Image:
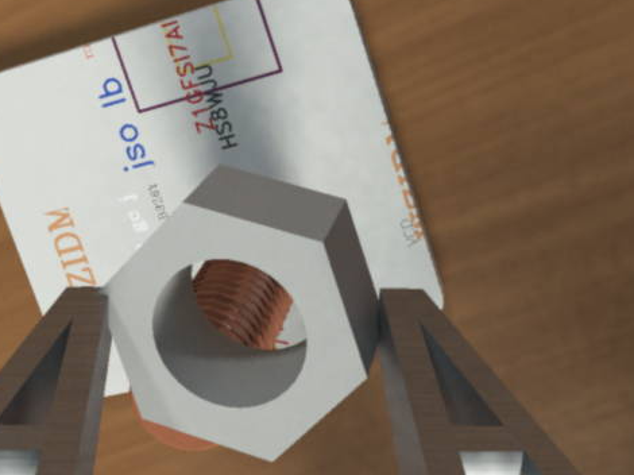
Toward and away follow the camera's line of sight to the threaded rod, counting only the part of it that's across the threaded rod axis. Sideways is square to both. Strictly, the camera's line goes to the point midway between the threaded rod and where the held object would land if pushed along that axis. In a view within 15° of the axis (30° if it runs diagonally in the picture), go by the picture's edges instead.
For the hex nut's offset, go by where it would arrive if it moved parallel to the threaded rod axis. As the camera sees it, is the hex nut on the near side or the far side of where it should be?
the near side

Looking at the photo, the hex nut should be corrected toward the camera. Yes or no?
No

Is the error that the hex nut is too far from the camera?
No

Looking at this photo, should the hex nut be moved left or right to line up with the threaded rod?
It should be moved left.

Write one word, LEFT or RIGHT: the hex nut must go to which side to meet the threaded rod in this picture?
LEFT

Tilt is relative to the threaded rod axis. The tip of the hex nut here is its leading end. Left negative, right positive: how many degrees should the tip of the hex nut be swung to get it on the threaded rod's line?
-2.1°
